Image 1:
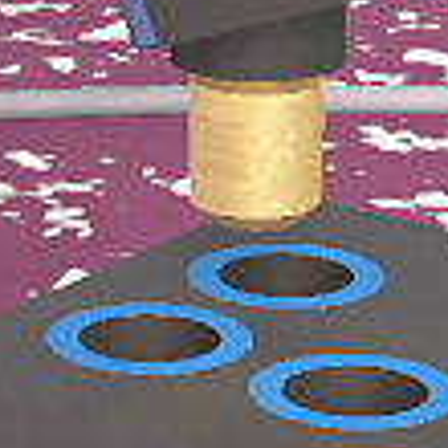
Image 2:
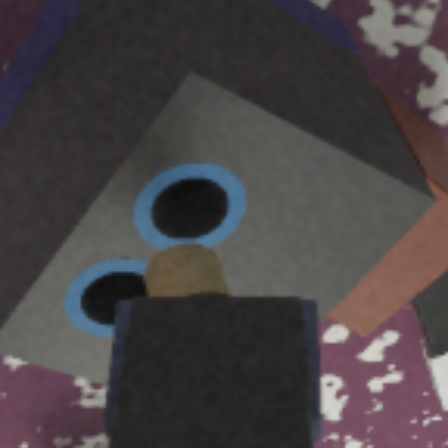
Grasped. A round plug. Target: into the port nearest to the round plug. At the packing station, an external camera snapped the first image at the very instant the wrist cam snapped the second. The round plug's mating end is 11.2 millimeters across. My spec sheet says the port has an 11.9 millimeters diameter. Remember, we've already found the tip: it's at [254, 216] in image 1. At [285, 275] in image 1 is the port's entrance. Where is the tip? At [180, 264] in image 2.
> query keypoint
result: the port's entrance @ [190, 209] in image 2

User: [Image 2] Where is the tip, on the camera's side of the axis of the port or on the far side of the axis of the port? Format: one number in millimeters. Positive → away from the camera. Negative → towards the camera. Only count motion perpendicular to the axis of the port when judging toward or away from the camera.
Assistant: 3.8
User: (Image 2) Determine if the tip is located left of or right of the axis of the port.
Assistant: Left
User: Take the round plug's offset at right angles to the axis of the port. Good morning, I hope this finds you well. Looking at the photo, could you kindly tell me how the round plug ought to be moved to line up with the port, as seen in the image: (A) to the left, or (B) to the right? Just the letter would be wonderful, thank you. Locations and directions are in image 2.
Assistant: B
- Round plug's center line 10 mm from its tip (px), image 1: [256, 103]
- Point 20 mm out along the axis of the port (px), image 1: [291, 52]
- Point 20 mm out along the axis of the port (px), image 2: [219, 301]
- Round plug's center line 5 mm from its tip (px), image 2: [187, 287]
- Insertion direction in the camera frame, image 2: [-0.24, -0.74, 0.63]
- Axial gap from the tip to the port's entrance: 6.8 mm
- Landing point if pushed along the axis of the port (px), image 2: [171, 234]
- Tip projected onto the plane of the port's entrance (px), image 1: [252, 292]
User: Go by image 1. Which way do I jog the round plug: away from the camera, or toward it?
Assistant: away
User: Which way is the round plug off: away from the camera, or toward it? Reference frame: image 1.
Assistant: toward
